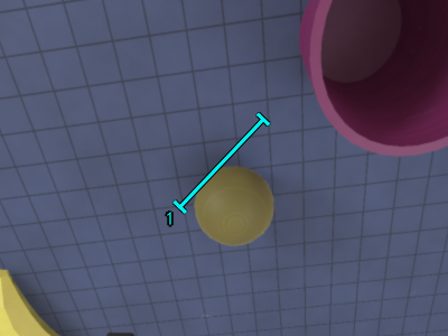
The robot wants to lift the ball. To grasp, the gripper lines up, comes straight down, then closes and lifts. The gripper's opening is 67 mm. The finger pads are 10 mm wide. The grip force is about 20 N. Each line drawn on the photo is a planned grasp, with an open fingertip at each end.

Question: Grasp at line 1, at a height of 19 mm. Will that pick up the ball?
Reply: No
